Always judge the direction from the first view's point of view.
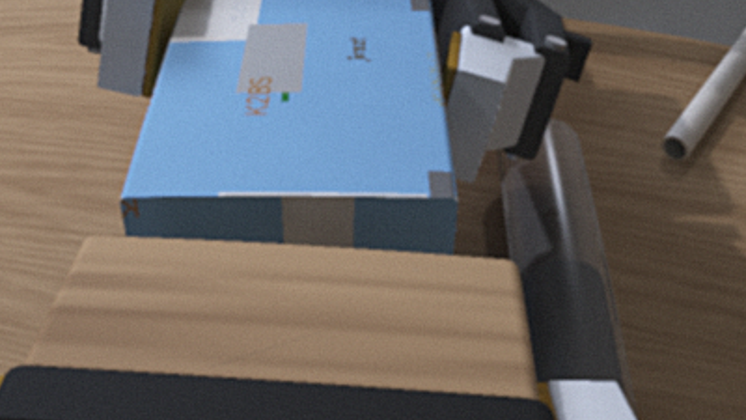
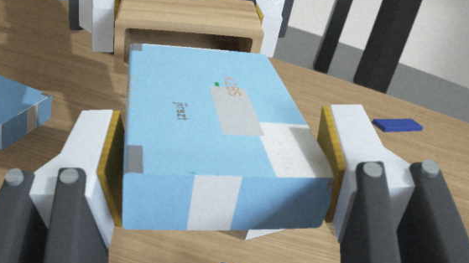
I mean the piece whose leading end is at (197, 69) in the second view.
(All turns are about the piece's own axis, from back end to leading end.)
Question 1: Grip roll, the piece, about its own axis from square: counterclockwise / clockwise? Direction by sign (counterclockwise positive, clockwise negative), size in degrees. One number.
11
